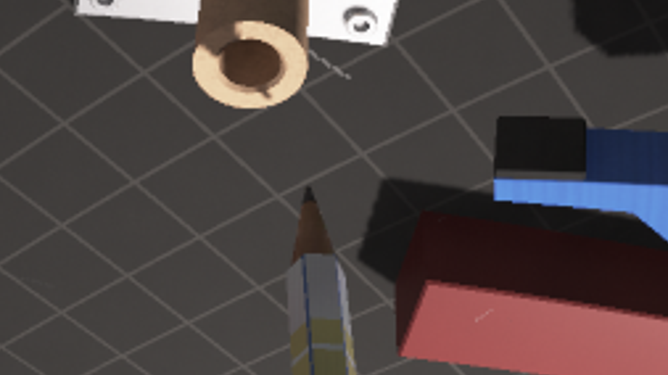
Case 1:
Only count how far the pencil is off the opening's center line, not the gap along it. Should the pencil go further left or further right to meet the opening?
left
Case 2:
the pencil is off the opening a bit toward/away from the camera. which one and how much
away, 11.7 mm
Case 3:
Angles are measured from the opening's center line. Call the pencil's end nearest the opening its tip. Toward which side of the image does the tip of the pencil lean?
Left
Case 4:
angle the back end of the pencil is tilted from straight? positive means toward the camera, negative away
+7.4°
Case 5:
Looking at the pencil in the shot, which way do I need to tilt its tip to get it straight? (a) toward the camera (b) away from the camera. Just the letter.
a
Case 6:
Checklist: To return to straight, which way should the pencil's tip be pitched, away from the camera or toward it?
The tip should be pitched 7.4° toward the camera.
